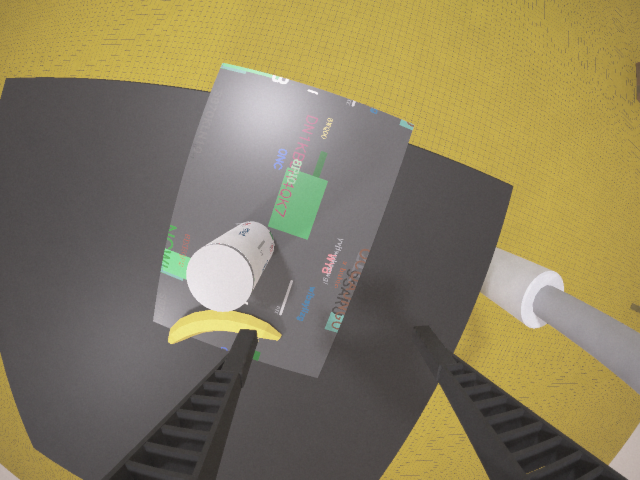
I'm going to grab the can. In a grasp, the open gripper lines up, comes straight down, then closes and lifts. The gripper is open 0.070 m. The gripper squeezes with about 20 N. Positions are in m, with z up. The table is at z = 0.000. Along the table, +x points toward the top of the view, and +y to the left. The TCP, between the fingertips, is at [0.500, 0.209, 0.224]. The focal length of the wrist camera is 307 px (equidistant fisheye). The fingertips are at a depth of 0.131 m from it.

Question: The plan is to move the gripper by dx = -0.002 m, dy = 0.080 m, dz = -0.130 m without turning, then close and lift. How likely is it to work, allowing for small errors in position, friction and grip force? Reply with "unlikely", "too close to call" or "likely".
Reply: likely
